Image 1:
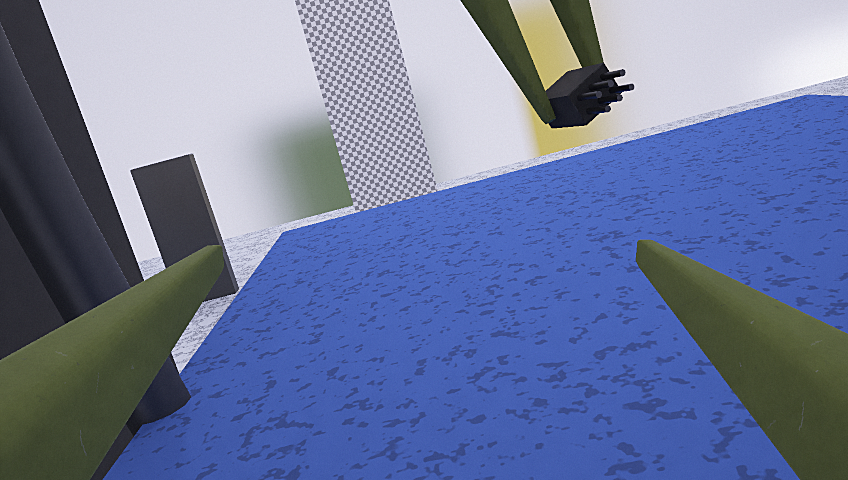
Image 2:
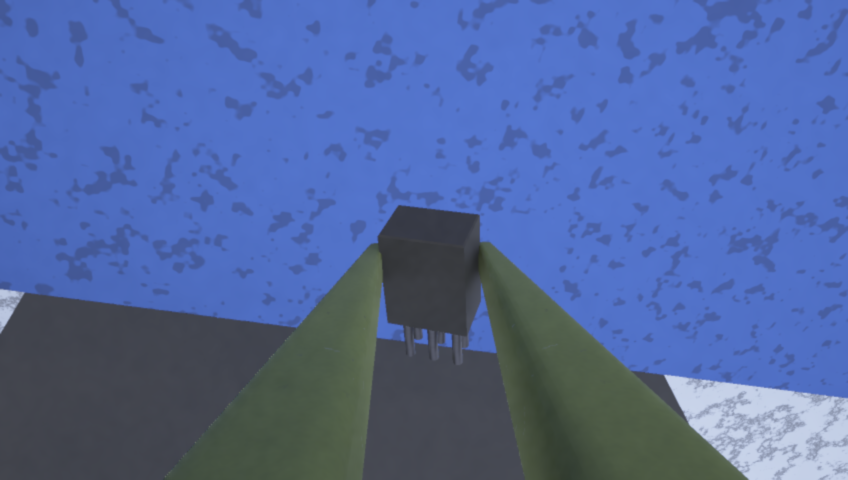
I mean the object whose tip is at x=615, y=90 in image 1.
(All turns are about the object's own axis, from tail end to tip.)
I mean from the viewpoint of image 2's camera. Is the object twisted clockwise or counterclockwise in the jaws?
Clockwise
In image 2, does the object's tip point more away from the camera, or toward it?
Away
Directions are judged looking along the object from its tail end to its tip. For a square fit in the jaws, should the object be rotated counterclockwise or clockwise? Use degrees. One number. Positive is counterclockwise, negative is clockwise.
19.0
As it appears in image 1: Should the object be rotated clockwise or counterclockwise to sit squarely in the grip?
Clockwise
